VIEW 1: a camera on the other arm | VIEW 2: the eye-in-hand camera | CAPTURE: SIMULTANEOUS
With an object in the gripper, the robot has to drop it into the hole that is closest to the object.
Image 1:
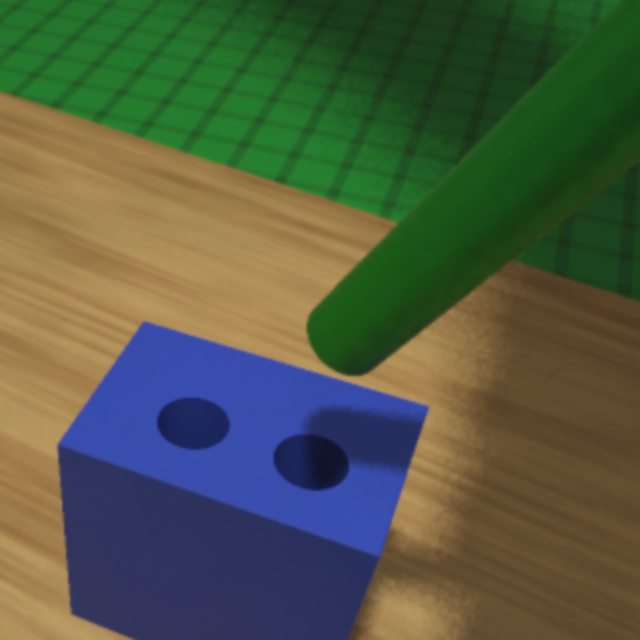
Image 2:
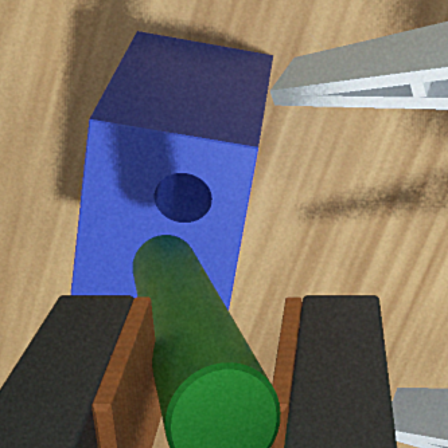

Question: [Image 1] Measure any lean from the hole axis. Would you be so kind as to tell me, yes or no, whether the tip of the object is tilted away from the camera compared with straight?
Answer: Yes

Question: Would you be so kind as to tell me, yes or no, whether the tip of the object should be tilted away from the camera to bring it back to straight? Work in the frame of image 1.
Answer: No

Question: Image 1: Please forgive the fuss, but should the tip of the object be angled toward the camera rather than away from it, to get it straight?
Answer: Yes

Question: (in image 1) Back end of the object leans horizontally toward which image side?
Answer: Right

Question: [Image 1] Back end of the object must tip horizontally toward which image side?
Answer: Left
